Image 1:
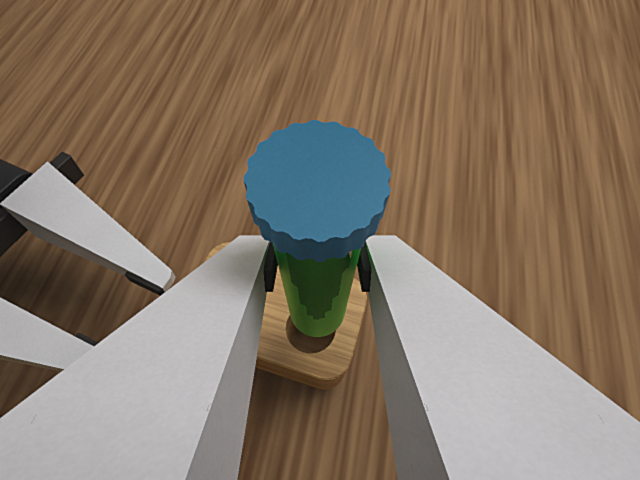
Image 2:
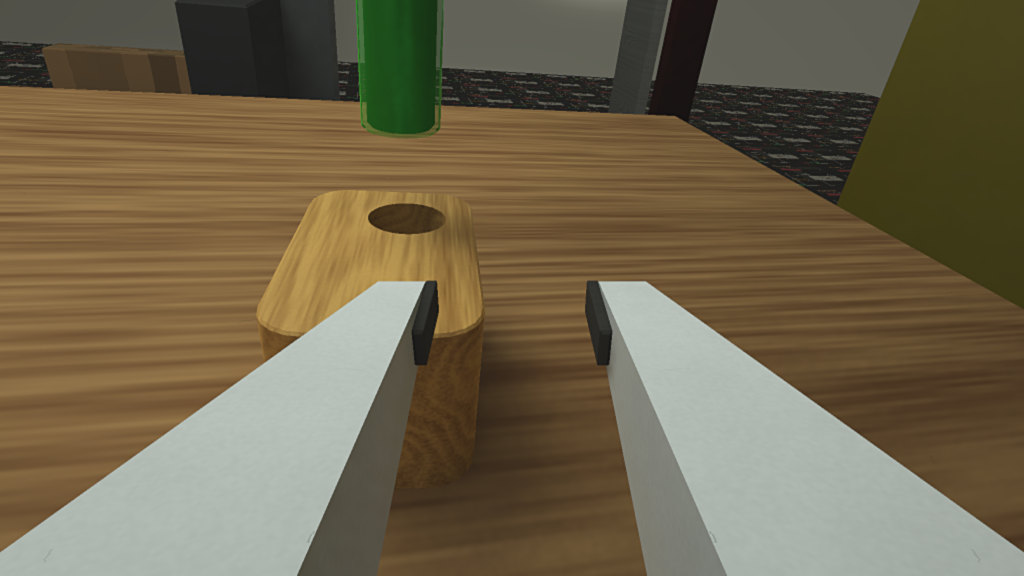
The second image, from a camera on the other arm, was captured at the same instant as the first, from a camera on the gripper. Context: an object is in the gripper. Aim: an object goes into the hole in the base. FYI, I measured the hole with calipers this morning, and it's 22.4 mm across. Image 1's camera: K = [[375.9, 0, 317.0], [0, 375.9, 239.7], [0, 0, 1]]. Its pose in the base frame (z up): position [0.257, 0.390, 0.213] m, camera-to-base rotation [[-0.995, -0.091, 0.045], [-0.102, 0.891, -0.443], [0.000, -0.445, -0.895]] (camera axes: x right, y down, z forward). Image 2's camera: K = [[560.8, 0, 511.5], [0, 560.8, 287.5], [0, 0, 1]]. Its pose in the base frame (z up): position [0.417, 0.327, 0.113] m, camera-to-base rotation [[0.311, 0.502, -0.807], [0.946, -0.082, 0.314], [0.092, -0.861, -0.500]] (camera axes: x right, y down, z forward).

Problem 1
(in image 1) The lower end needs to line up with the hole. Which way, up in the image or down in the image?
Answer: down

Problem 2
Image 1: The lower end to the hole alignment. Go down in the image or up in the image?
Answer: down
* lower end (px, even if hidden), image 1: (317, 309)
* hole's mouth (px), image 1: (310, 327)
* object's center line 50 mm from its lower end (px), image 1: (317, 257)
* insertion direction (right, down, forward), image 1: [0.00, 0.45, 0.90]
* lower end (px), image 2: (401, 128)
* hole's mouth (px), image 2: (407, 217)
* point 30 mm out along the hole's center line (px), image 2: (407, 113)
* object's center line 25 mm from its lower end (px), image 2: (400, 28)
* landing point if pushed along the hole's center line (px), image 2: (401, 214)
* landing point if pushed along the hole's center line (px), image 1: (317, 325)
